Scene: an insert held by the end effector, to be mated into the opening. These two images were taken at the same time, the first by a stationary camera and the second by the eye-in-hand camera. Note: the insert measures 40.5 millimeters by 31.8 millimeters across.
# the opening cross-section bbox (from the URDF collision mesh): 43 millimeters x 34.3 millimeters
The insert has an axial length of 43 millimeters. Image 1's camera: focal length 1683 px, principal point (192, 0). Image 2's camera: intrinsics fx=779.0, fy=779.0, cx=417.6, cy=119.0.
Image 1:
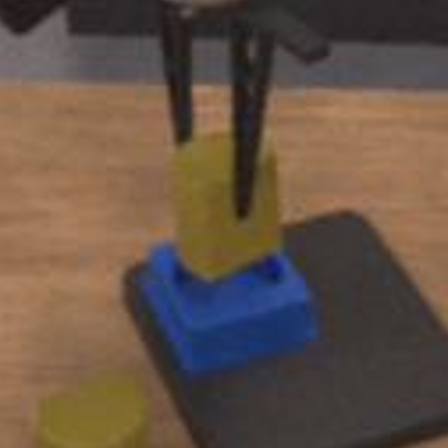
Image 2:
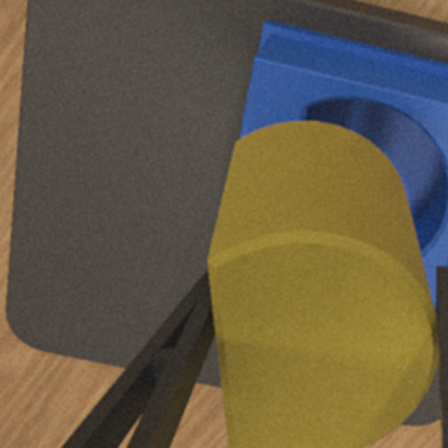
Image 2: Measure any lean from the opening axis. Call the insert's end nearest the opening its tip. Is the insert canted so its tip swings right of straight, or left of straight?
Left
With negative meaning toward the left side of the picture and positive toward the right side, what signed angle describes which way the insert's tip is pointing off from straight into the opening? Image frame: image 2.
-7.3°
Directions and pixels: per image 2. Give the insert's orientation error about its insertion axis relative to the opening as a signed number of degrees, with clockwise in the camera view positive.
-14.2°
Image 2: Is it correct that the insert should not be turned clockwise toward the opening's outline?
No
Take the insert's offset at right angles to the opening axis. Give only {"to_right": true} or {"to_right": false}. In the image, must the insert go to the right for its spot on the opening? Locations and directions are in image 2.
{"to_right": true}
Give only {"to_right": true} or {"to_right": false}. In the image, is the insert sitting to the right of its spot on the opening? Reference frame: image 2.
{"to_right": false}
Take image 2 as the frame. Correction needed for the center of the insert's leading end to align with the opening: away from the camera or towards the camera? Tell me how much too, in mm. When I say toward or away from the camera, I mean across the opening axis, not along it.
away, 2 mm
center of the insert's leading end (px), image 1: (230, 252)
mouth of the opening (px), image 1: (228, 271)
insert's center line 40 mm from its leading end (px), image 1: (223, 165)
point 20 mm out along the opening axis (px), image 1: (228, 233)
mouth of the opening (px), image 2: (349, 194)
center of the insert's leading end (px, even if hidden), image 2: (303, 215)
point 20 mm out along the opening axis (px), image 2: (340, 241)
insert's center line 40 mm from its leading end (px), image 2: (301, 345)
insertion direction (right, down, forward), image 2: [0.01, -0.36, 0.93]
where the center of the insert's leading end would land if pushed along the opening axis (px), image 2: (315, 176)
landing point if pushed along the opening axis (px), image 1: (230, 286)
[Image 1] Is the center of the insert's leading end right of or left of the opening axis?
right
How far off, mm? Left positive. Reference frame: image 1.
-1 mm
